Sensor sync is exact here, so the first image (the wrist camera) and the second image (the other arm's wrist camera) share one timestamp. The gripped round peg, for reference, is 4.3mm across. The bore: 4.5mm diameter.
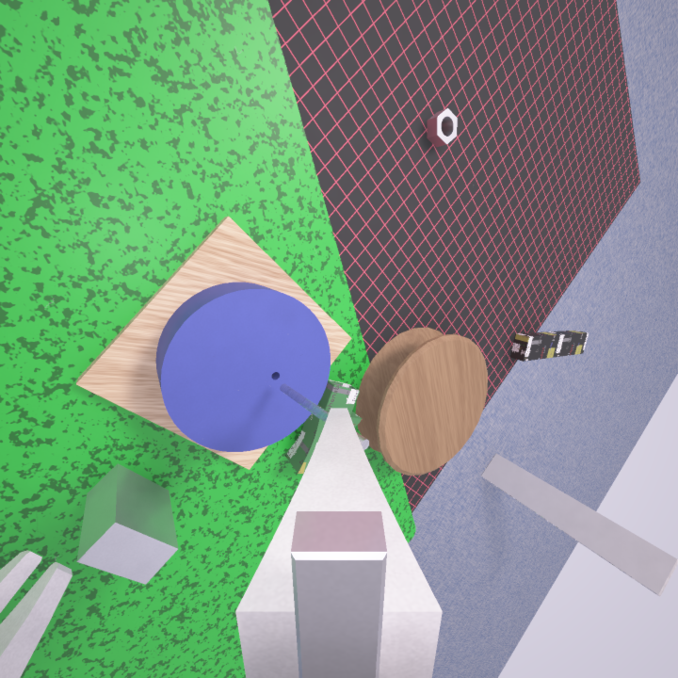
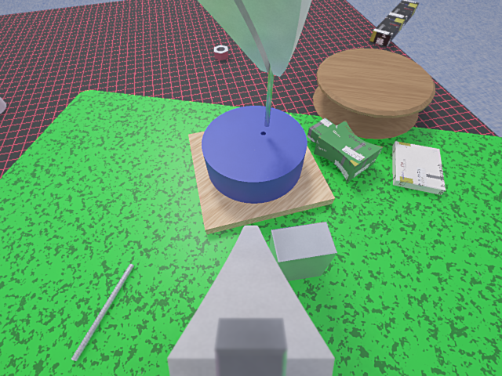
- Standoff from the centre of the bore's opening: 10 mm
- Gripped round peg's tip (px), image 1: (283, 387)
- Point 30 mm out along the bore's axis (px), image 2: (263, 104)
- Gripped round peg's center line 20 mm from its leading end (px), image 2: (268, 104)
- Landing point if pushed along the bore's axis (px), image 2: (266, 134)
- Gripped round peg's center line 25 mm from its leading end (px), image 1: (309, 405)
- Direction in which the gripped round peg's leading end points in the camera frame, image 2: [-0.03, 0.64, 0.77]
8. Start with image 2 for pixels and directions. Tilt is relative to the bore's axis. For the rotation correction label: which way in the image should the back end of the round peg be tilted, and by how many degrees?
Left, 2°
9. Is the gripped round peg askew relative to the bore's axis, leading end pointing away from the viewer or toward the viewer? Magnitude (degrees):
5° toward
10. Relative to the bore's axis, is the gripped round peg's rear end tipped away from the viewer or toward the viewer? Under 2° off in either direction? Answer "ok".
Away
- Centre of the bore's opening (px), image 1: (275, 376)
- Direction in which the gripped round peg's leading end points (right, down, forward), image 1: [-0.60, -0.22, 0.77]
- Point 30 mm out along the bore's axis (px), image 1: (298, 397)
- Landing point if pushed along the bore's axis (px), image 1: (276, 380)
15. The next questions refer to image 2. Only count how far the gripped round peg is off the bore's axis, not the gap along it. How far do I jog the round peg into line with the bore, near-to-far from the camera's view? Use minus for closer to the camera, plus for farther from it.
+1 mm
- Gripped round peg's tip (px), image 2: (266, 125)
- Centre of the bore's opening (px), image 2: (263, 133)
